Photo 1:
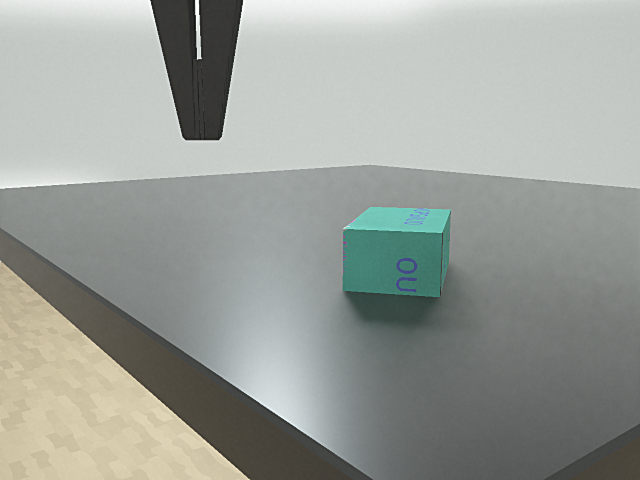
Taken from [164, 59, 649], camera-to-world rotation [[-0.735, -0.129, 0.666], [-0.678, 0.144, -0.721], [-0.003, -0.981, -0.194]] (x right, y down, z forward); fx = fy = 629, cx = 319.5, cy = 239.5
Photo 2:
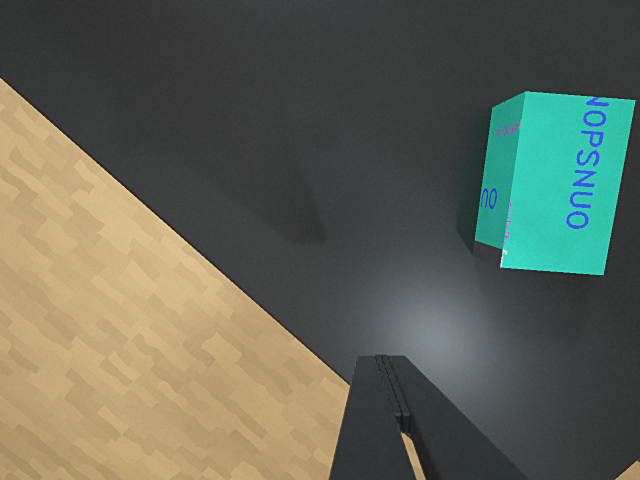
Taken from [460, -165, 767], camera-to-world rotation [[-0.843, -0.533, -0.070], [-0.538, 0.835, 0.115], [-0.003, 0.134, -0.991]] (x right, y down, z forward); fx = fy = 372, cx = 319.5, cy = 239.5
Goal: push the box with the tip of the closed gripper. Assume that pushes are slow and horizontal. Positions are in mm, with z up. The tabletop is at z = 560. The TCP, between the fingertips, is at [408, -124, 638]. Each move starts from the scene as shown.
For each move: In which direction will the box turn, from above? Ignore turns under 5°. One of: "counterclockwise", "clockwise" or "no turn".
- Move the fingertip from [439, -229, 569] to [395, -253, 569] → clockwise
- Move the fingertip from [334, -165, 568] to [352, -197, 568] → no turn
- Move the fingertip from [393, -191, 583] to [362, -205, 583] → counterclockwise
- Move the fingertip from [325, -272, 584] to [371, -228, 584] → counterclockwise
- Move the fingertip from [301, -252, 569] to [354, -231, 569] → no turn
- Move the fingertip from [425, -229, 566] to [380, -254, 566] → clockwise
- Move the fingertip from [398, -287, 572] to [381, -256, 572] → no turn
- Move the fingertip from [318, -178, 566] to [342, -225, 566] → counterclockwise
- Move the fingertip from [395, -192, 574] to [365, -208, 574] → counterclockwise
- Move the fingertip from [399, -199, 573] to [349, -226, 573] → counterclockwise
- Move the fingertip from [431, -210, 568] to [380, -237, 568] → clockwise
